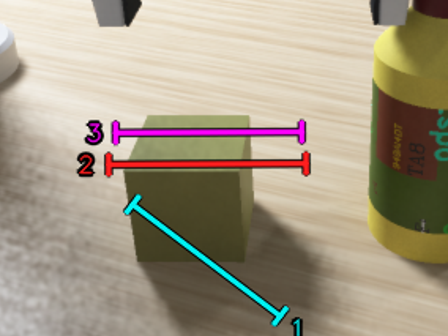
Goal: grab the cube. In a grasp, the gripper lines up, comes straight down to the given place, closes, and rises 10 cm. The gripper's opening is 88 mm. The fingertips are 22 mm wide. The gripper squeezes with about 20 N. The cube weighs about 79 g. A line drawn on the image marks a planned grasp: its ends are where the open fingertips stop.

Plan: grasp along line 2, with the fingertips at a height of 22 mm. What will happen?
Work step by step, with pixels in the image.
Open fingertips: (108, 164) and (306, 163)
Way in: clear.
The fingers overlap it by 23 mm from their tips.
Width at the pads: 44 mm
Once gripped, the pads press on it head-on.
Weight: about 79 g
Center of mass: (194, 186), 18 mm horizontally from the middle of where it's gripped
The pads can hold that.
Answer: It's held firmly, and lifts cleanly.
